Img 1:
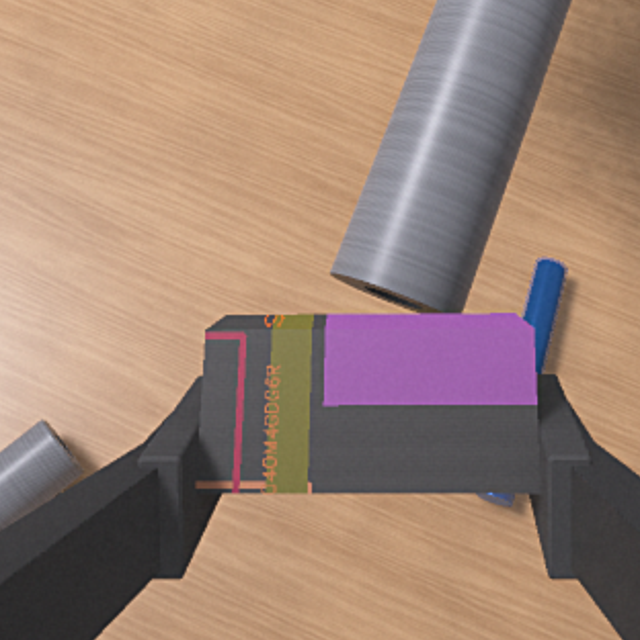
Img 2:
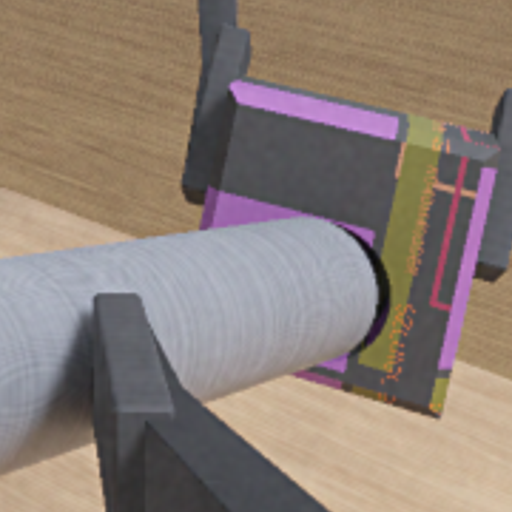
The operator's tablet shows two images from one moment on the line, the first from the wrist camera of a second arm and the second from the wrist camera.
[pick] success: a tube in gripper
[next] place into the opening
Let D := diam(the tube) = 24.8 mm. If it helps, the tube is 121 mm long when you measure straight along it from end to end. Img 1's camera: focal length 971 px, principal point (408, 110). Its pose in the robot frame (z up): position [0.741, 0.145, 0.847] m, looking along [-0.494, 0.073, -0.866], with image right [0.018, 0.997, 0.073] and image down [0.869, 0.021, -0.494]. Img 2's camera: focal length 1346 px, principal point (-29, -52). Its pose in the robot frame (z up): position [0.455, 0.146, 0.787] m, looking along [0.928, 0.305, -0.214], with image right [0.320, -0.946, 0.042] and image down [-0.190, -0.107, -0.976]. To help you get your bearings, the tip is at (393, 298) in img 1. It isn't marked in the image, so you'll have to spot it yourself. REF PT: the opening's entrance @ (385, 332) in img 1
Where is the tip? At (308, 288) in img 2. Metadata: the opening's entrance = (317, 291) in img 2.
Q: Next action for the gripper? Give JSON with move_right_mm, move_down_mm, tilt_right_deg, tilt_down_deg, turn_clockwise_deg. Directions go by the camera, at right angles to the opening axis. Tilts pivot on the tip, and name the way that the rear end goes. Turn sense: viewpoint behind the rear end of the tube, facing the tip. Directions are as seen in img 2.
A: {"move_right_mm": 1.2, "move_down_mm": 1.8, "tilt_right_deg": 20, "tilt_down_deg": 5, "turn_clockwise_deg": 0}
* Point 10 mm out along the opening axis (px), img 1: (385, 276)
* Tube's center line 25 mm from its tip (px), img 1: (441, 171)
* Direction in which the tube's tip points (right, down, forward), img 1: [-0.35, 0.90, -0.27]
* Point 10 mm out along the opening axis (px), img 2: (313, 304)
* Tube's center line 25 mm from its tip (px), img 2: (244, 303)
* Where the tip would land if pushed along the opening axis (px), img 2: (310, 280)
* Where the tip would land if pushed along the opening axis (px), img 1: (393, 331)
